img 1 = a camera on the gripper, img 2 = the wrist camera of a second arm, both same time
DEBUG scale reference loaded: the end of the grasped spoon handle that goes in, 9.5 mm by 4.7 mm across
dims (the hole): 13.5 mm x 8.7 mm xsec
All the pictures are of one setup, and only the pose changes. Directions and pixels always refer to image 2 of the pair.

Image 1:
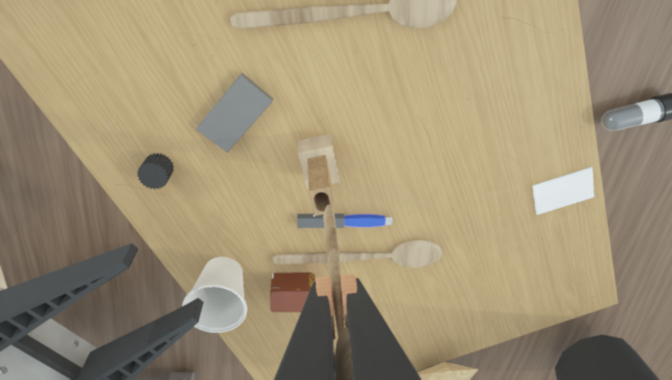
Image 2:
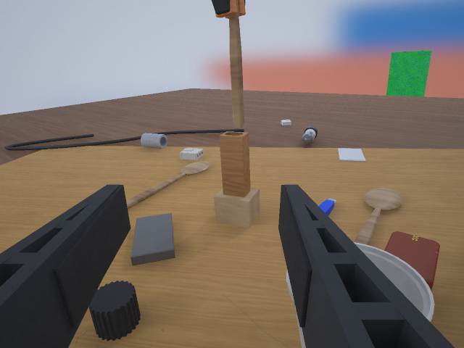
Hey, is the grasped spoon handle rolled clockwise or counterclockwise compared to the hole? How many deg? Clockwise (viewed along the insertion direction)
Clockwise, 25°
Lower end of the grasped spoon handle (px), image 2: (239, 127)
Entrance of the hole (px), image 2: (234, 133)

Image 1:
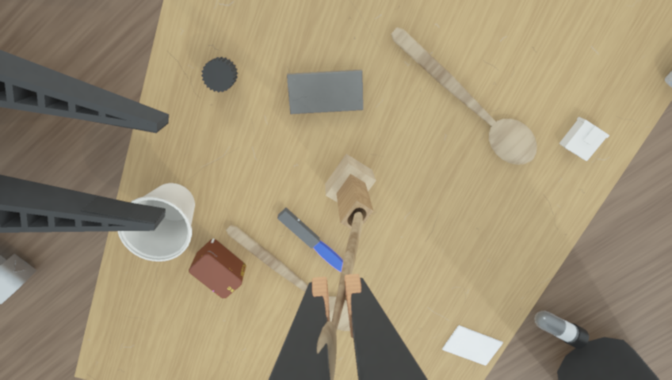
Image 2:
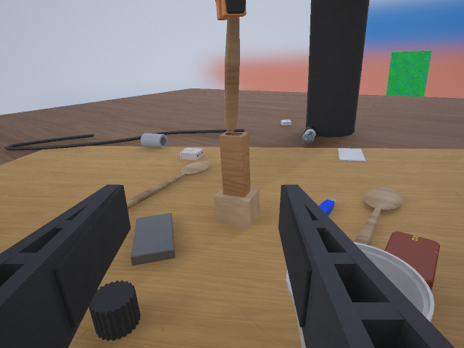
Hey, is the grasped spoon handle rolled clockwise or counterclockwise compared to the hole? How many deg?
Counterclockwise, 38°
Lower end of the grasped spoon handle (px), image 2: (230, 129)
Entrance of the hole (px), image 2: (234, 133)

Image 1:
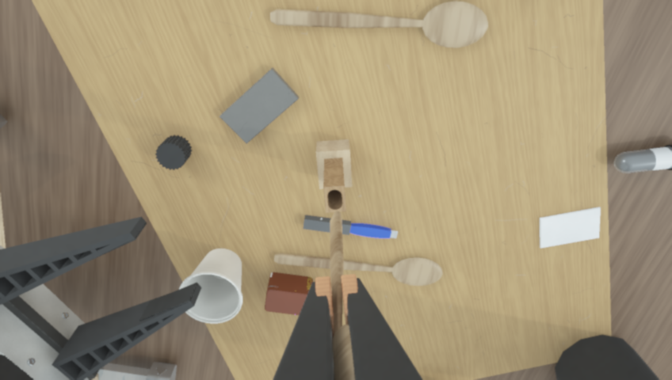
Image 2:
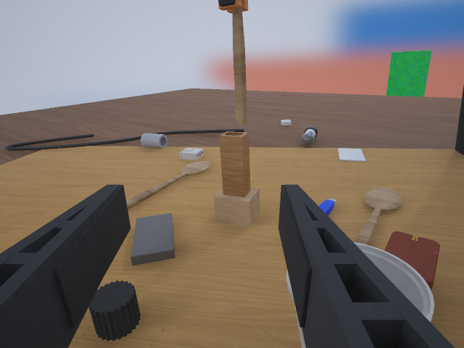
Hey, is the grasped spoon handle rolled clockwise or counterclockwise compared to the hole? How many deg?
Clockwise, 29°
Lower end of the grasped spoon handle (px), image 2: (241, 124)
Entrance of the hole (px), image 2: (234, 133)
